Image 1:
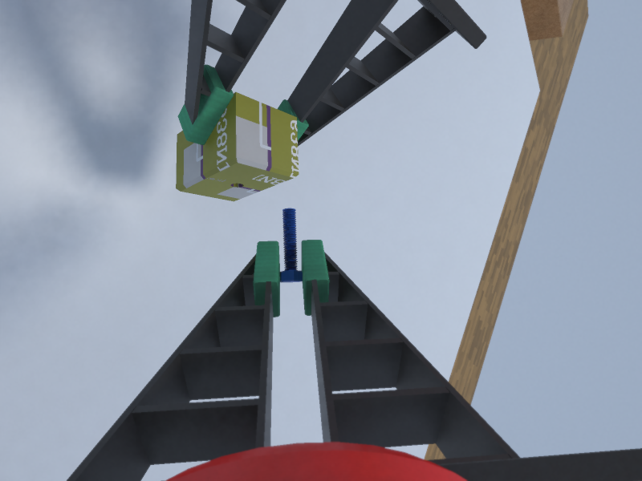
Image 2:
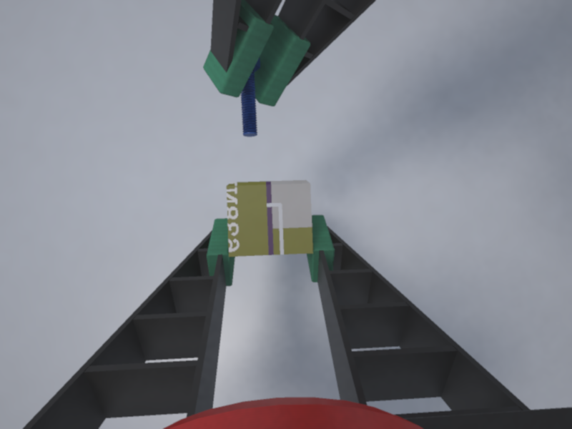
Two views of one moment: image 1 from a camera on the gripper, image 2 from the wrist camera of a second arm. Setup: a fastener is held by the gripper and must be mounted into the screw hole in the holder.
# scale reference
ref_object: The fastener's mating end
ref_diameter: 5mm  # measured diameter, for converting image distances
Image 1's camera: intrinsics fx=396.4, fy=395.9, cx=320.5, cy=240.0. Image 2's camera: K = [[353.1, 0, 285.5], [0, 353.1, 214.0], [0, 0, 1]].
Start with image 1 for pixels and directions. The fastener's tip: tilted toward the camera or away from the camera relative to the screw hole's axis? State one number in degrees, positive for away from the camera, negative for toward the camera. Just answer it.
-2
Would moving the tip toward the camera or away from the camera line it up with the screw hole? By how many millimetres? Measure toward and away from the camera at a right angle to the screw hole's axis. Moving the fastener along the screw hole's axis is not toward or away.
Away, 17.7 mm
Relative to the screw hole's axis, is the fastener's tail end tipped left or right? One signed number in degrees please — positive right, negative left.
0
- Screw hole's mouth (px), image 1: (237, 185)
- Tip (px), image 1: (289, 209)
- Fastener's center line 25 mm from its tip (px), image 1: (291, 279)
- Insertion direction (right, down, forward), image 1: [-0.04, -0.98, 0.17]
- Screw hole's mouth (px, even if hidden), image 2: (266, 186)
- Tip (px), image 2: (250, 135)
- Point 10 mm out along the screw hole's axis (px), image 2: (265, 161)
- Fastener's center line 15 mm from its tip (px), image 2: (247, 89)
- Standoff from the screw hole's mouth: 14.8 mm
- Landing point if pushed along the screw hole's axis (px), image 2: (251, 180)
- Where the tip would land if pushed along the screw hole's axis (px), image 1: (287, 170)
